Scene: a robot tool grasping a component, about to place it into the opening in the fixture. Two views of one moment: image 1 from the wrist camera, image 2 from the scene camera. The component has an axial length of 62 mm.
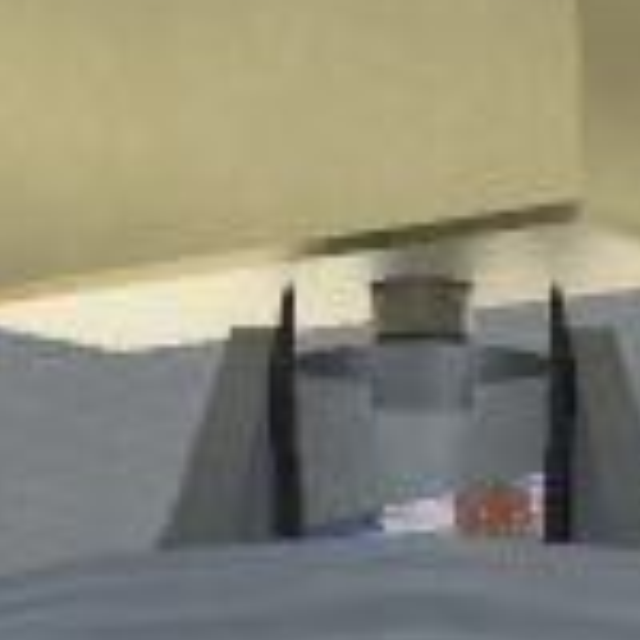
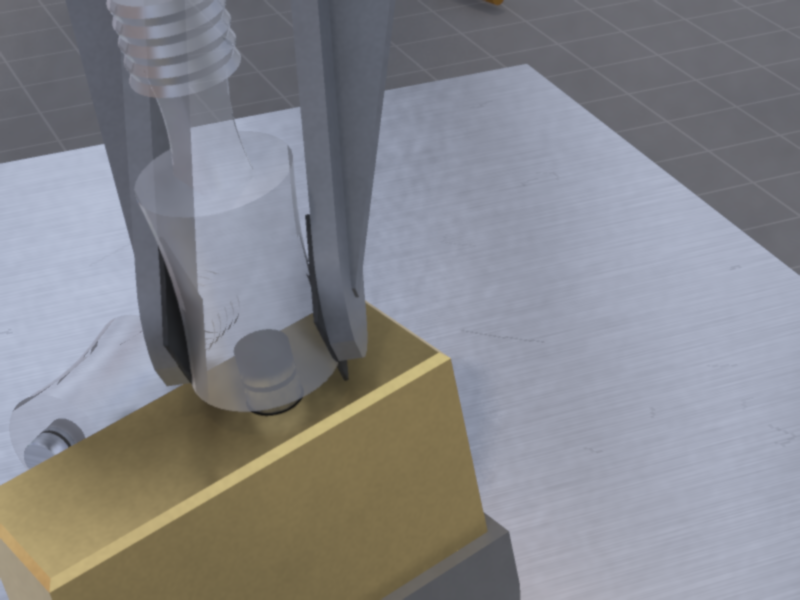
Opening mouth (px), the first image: (421,287)
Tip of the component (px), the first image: (421,290)
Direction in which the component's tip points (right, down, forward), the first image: [0.01, -0.95, 0.30]
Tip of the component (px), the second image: (275,396)
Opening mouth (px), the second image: (275,397)
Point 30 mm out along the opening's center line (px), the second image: (223,212)
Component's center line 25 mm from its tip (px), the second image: (233,243)
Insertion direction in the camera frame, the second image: [0.18, 0.81, 0.56]
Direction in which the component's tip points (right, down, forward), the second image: [0.18, 0.81, 0.55]
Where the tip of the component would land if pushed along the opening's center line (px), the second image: (275,397)
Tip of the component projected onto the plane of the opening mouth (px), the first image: (421,288)
